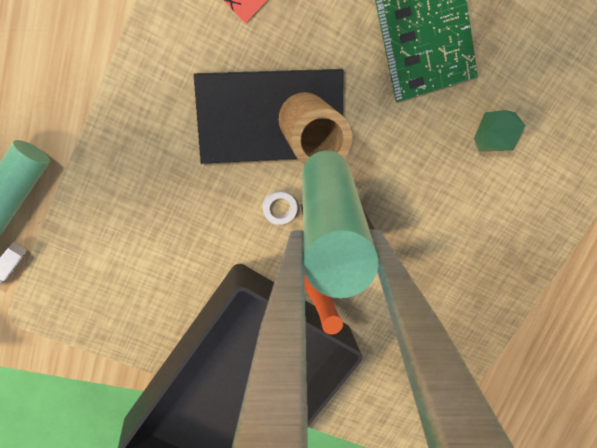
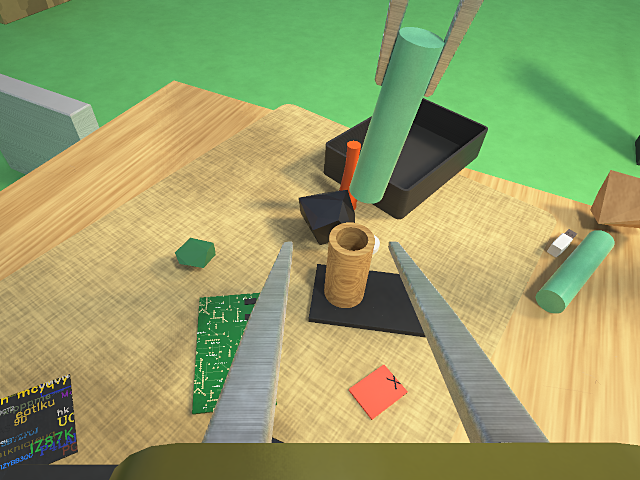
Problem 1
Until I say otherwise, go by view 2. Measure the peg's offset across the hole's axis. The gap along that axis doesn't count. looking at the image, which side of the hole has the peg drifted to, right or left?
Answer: right
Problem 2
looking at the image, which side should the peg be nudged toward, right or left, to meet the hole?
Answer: left
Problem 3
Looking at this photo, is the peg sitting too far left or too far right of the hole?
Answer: It's sitting too far right.
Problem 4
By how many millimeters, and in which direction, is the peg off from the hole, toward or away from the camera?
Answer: 8.4 mm away from the camera
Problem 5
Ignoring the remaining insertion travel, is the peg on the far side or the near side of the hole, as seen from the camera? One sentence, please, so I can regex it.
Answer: It is on the far side.
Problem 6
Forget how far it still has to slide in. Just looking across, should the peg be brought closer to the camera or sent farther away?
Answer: closer
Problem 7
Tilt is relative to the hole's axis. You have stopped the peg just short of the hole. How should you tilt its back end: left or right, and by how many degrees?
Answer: Left, 8°
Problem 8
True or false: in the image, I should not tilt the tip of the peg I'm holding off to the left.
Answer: True
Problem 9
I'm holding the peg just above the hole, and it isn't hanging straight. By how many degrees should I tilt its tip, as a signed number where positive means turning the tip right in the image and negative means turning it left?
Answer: 8°
